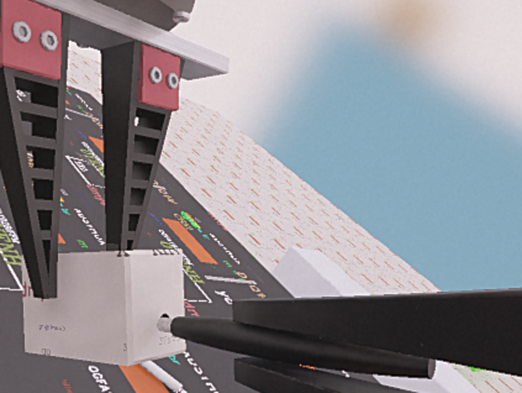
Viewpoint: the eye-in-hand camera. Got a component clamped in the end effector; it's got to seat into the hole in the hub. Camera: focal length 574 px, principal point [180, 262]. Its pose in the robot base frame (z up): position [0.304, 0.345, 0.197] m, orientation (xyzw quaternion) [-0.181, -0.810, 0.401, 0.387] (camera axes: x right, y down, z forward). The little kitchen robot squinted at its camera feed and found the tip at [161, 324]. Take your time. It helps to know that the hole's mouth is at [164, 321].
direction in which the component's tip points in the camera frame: [-0.77, -0.05, 0.63]
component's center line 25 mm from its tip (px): [243, 336]
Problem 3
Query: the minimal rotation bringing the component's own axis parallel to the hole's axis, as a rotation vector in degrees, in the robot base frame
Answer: [4, 0, 0]
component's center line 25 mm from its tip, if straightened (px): [243, 330]
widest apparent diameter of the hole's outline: 16 px
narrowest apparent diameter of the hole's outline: 10 px
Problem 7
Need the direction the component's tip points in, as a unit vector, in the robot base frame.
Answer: [0.00, -0.82, -0.57]
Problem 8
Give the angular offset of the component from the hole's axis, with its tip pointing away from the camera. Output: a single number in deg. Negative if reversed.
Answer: -1
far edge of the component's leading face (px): [166, 324]
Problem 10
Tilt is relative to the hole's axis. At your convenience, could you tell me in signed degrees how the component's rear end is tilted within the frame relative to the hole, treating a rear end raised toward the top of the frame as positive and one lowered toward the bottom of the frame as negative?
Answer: -4°
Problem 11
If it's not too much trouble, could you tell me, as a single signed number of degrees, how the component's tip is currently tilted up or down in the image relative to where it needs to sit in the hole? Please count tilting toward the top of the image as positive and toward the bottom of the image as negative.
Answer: +4°
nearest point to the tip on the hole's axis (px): [169, 321]
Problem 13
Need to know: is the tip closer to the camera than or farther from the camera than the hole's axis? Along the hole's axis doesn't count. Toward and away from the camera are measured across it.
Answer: closer
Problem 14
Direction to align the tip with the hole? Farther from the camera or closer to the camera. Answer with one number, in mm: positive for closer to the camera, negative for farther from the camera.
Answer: -3.2
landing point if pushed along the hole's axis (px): [156, 324]
